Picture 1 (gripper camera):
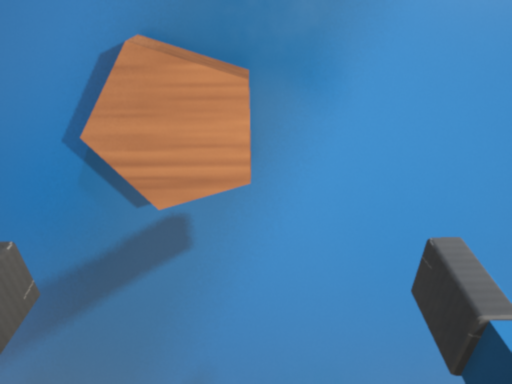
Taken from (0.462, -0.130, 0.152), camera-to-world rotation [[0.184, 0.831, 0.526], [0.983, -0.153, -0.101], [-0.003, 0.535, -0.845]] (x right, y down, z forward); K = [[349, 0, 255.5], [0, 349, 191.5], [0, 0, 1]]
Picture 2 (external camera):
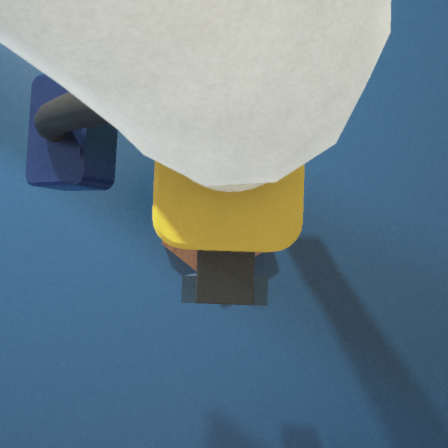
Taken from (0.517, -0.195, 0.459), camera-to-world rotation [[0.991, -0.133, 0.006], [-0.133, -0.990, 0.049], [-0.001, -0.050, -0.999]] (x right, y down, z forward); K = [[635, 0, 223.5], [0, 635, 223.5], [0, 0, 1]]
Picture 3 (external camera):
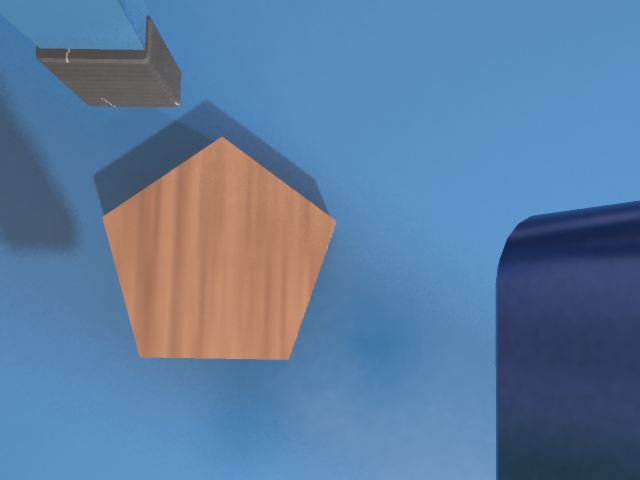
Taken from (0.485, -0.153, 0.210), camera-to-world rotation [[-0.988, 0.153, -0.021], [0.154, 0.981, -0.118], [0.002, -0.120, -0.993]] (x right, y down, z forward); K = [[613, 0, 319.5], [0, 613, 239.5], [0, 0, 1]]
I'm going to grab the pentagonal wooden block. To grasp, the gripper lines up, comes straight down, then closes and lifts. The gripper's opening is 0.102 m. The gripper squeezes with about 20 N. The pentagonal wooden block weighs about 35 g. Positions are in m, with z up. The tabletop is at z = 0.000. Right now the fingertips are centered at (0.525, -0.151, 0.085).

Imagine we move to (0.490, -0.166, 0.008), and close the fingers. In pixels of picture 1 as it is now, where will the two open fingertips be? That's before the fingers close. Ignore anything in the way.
(55, 73) and (310, 69)

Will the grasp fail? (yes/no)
no

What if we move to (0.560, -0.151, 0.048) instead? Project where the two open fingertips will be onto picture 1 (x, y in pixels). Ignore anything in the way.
(124, 263) and (376, 261)

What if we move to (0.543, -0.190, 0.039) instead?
(27, 232) and (274, 230)

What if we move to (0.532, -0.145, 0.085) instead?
(63, 283) and (440, 280)

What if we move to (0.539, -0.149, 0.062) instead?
(95, 248) and (396, 245)

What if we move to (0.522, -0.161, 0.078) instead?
(4, 246) and (371, 242)
